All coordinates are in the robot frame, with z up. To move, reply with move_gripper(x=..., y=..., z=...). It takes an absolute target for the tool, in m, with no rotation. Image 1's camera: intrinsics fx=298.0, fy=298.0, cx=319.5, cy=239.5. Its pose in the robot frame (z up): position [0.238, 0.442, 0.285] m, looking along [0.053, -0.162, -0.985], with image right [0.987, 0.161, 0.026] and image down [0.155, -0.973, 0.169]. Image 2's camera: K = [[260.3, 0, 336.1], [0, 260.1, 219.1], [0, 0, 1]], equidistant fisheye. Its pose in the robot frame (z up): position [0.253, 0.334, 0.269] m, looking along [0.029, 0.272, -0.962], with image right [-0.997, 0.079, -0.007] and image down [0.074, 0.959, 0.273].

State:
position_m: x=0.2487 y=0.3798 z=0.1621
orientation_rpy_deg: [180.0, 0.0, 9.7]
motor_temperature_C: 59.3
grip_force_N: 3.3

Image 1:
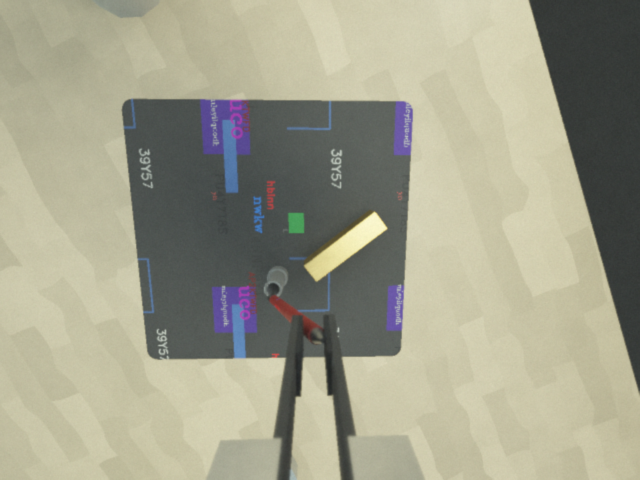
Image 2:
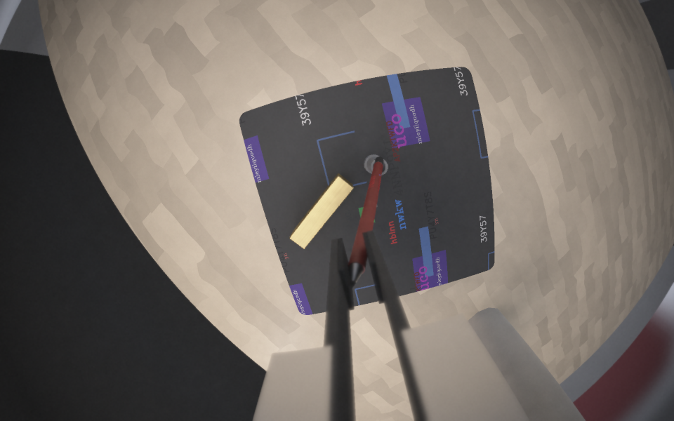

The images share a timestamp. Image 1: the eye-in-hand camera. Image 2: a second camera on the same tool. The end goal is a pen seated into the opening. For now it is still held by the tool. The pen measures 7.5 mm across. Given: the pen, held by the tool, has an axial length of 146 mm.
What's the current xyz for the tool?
x=0.2487 y=0.3798 z=0.1621
